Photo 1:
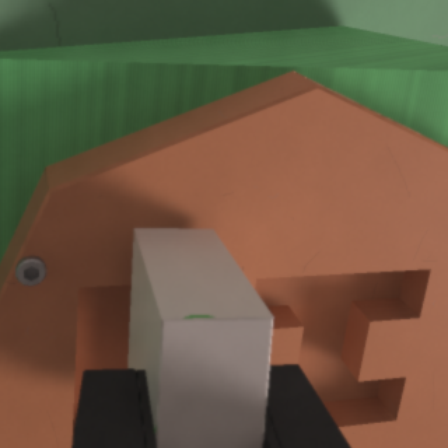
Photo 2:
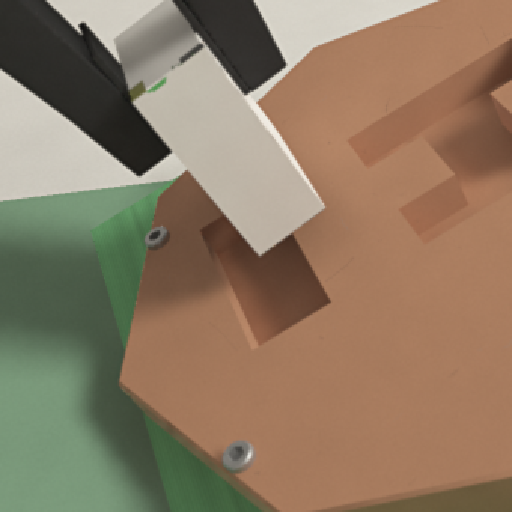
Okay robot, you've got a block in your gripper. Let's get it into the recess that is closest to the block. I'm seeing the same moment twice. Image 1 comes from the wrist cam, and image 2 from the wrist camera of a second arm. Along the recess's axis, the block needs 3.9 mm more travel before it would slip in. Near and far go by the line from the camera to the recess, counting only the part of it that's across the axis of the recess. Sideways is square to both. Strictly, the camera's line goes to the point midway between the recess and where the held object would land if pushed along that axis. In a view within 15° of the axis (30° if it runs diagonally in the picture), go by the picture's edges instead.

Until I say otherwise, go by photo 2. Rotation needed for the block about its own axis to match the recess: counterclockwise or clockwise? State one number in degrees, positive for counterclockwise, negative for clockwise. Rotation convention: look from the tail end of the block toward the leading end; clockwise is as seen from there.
0
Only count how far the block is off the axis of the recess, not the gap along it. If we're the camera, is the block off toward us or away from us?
away from us
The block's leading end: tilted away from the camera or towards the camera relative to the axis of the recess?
Towards
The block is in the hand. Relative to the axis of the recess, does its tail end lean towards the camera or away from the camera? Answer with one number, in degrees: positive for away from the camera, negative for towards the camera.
9
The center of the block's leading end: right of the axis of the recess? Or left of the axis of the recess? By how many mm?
9.7 mm right
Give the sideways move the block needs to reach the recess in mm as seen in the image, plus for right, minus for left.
-9.7 mm
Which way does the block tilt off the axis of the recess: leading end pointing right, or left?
Right
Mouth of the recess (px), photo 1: (116, 373)
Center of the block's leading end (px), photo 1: (168, 326)
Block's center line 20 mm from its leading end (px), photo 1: (186, 382)
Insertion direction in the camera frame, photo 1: [-0.22, -0.31, 0.92]
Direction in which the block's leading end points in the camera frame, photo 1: [-0.14, -0.16, 0.98]
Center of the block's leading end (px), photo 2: (270, 191)
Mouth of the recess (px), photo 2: (260, 263)
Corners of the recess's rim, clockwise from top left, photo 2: (199, 230), (266, 188), (331, 302), (252, 350)
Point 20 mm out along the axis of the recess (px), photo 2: (211, 191)
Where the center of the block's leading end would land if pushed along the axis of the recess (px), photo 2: (279, 204)
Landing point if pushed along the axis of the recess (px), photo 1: (163, 314)
